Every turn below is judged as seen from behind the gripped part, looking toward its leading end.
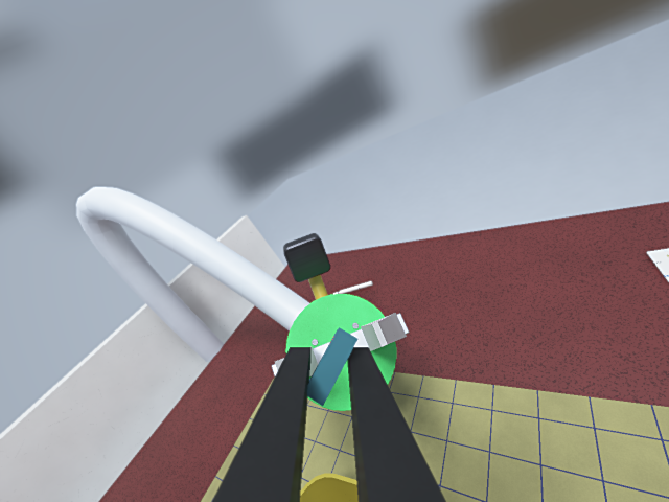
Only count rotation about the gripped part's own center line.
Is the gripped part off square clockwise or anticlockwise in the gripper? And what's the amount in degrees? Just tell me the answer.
30° clockwise
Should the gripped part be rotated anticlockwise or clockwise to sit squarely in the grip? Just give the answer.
Anticlockwise
